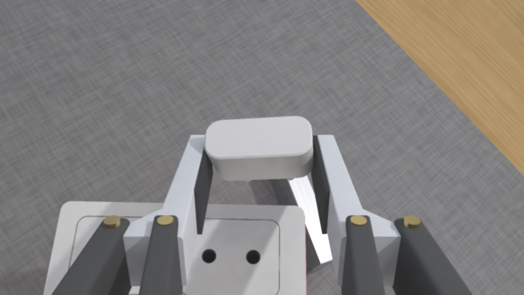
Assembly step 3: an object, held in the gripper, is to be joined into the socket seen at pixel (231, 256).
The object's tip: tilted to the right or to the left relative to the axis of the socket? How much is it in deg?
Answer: right, 6.5°

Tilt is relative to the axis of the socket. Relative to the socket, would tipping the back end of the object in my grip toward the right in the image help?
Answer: Yes

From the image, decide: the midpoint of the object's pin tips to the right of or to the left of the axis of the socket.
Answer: right

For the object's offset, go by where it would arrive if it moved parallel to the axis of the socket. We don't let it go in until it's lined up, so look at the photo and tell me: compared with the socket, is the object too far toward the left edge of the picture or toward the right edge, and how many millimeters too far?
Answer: Toward the right edge, 19 mm

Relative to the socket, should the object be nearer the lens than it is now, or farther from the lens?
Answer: Nearer

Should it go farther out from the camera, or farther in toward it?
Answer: Farther in toward the camera, 32 mm.
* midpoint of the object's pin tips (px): [268, 177]
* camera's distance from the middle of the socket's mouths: 21.2 cm
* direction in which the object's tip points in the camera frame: [0.11, 0.41, 0.90]
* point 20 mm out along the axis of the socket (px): [228, 245]

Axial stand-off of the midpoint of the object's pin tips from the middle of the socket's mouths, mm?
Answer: Unclear when looking along the axis: about 0 to 15 mm. A look from the side would settle it.
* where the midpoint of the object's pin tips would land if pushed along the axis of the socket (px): [268, 183]
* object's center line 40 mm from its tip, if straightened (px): [270, 137]
